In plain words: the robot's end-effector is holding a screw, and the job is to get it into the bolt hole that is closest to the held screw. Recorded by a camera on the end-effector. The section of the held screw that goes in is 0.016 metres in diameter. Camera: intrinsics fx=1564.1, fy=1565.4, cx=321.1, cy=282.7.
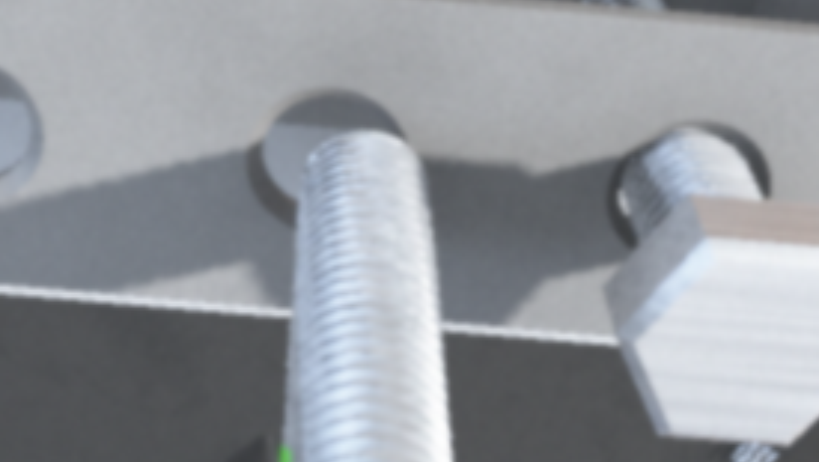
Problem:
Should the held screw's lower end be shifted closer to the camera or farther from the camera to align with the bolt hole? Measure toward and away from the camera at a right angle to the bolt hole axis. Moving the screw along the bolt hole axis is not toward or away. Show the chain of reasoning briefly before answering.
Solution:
Leading end at [363, 184], bolt hole at [327, 163]
Gap along the axis ≈ 1.6 mm
Pushed straight in, it lands at [363, 179]
Its miss has a component of 15.6 px farther from the camera
Scale that way ≈ 7.18 px/mm
Offset = 15.6 / 7.18 = 2.2 mm
Answer: closer

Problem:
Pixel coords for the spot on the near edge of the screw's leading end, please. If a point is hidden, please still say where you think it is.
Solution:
[364, 132]

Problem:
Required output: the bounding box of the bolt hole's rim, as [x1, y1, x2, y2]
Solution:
[261, 102, 393, 221]

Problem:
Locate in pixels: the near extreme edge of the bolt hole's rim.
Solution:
[327, 102]

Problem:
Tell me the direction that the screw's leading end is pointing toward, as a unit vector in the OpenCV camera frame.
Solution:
[0.02, -0.51, 0.86]

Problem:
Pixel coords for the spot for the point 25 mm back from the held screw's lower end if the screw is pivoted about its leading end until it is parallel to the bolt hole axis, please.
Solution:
[365, 288]
